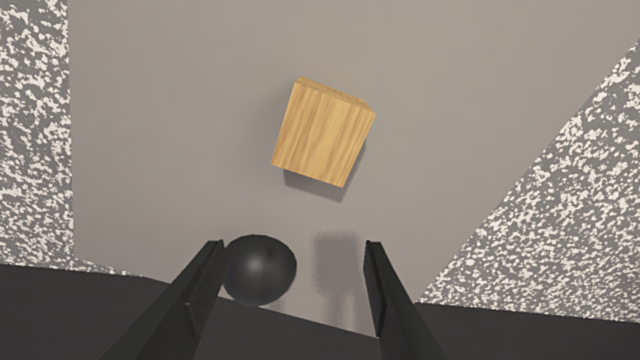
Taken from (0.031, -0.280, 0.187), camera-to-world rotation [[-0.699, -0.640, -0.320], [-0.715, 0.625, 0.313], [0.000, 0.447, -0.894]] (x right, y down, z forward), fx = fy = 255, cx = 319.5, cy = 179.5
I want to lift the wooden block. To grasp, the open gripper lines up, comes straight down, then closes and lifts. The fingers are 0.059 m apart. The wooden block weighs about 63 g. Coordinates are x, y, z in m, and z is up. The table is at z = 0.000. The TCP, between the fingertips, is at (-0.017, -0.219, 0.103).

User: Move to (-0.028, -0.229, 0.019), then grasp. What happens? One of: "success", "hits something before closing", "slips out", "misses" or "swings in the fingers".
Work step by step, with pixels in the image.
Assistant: Open fingertips: (284, 171) and (366, 172)
Their height above the table: 0.019 m
Way in: clear.
The fingers overlap it by 0.026 m from their tips.
They meet a corner or a slope.
That's too steep for friction to hold.
Answer: slips out

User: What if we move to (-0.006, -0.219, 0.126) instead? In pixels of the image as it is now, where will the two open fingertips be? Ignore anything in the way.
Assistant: (177, 283) and (353, 284)

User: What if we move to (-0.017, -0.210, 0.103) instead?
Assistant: (215, 264) and (349, 264)

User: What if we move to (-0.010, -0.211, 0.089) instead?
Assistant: (214, 233) and (337, 233)

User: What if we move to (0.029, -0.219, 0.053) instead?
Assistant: (187, 142) and (295, 143)

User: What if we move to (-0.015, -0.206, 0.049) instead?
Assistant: (239, 201) and (332, 202)

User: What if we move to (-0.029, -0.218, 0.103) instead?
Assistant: (247, 270) and (379, 270)

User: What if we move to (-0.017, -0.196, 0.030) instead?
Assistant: (240, 198) and (323, 199)
